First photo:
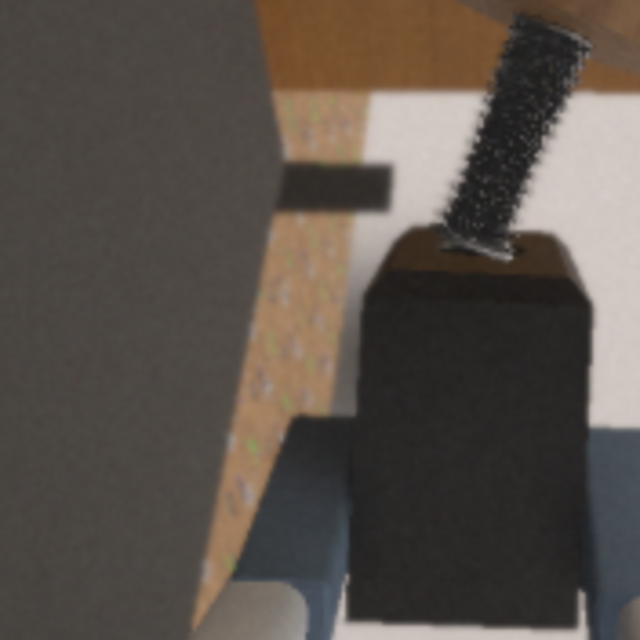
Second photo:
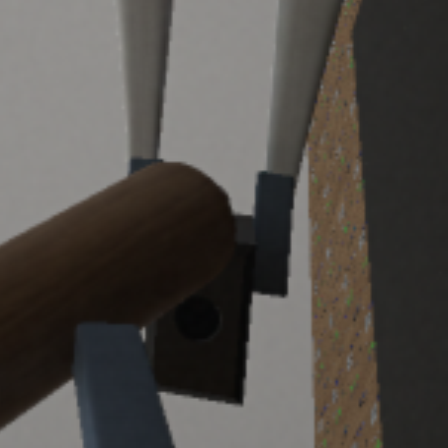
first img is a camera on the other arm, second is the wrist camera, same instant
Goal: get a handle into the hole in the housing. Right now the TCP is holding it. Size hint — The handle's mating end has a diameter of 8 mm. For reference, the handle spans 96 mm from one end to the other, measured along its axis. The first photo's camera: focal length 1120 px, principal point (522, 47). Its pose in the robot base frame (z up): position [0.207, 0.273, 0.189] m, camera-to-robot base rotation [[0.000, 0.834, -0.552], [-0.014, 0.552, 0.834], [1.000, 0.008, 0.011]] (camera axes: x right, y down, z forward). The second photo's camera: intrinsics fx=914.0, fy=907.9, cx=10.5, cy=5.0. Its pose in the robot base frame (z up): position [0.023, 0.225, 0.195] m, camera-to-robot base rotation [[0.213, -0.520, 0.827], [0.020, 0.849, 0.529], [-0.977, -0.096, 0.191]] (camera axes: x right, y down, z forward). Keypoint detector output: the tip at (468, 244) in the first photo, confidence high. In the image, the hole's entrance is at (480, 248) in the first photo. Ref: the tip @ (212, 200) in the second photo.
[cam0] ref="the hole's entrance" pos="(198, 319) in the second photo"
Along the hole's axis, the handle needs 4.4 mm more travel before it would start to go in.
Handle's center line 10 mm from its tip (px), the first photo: (512, 134)
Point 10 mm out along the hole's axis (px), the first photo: (485, 155)
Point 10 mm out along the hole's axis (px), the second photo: (196, 334)
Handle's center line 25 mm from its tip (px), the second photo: (164, 230)
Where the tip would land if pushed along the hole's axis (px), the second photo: (212, 196)
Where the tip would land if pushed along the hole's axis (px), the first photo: (465, 297)
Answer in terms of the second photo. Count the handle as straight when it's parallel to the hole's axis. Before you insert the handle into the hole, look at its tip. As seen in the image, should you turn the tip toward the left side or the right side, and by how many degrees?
The left side, 19 degrees
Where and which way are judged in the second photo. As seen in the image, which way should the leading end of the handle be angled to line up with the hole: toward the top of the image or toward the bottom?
bottom
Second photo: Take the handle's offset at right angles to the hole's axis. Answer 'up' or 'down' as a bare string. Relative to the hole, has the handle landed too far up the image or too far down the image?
up
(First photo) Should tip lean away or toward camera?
away
